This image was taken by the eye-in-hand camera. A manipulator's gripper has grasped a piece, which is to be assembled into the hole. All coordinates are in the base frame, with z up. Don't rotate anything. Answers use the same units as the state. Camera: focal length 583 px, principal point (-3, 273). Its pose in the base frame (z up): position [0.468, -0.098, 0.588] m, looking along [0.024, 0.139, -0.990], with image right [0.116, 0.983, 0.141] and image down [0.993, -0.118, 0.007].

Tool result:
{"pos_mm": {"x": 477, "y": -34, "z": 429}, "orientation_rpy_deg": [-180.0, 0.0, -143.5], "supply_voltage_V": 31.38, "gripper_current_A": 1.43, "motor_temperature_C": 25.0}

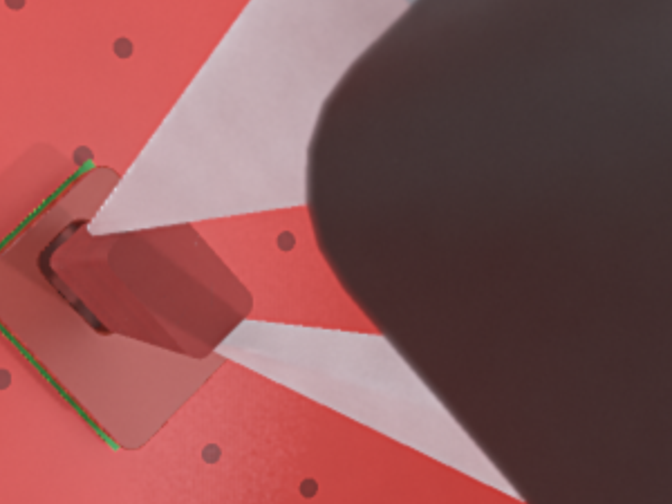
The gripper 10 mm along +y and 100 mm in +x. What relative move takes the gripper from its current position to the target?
{"x": 100, "y": 10, "z": 0}
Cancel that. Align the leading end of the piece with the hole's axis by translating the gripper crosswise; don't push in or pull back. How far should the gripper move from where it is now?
{"x": 0, "y": 0, "z": 0}
